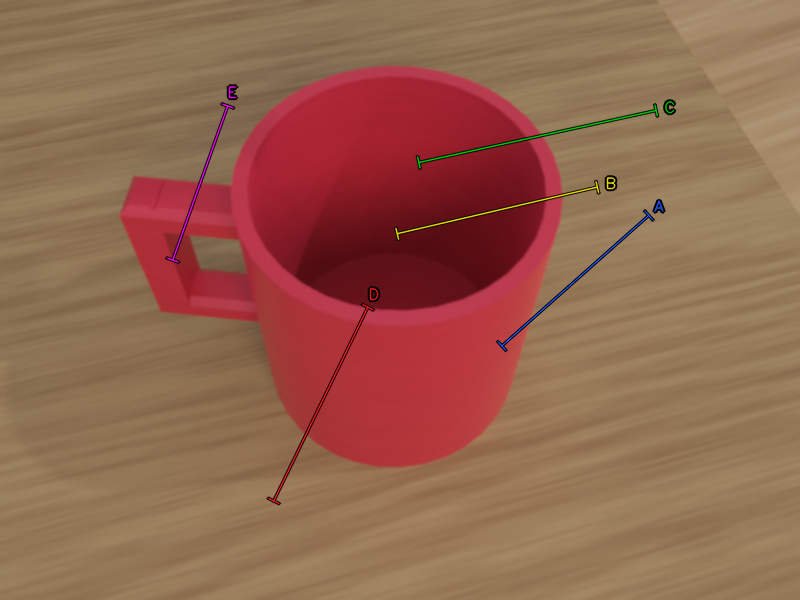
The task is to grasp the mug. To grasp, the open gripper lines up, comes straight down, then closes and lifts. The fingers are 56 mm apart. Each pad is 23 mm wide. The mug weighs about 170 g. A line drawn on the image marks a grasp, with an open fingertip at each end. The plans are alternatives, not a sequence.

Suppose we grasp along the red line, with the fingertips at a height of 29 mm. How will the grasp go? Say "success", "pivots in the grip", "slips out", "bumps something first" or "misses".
success

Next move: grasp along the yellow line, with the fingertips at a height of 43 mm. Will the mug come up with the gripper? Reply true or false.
true
